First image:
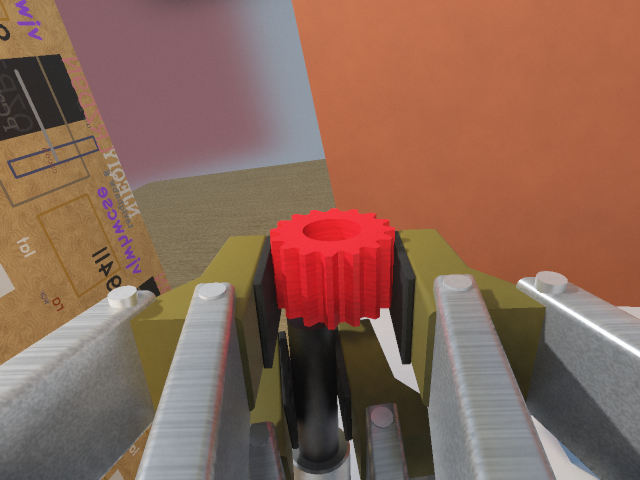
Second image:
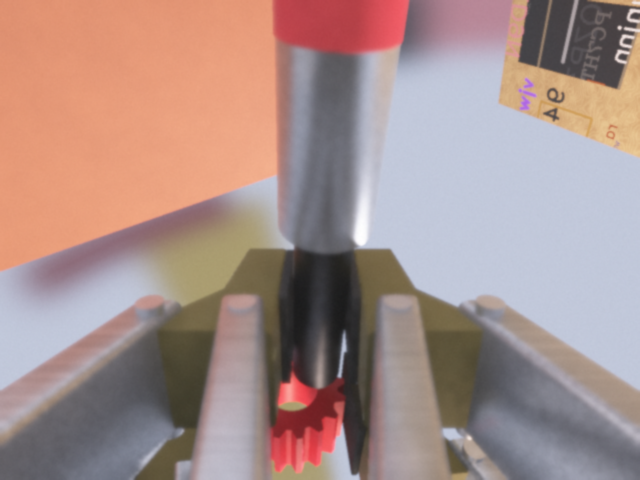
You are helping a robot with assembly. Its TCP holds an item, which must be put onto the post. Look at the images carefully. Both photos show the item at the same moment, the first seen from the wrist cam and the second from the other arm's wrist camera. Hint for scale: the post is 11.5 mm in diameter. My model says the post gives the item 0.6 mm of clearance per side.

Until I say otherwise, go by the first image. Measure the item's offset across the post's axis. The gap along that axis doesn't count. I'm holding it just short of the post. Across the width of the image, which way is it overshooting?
To the right.
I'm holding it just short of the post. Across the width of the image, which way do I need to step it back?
To the left.
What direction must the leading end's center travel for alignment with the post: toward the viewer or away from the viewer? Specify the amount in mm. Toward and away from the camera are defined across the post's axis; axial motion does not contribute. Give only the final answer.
1.0 mm away
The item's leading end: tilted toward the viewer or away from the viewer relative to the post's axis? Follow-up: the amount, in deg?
0 degrees
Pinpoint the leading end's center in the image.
(334, 294)
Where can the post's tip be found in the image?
(310, 315)
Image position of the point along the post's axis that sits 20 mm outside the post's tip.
(305, 239)
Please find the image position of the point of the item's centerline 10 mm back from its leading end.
(332, 255)
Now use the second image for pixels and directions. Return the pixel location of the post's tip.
(316, 367)
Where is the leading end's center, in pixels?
(292, 387)
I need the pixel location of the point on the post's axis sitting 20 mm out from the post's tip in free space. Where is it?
(313, 412)
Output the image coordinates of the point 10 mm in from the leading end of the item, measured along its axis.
(292, 409)
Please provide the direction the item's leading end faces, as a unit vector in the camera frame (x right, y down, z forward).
[0.05, -0.79, -0.61]
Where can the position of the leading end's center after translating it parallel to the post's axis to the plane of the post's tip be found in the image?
(292, 372)
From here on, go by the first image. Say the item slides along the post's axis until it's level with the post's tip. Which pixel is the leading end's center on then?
(335, 317)
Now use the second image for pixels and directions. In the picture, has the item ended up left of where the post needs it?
Yes
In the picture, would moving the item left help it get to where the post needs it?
No
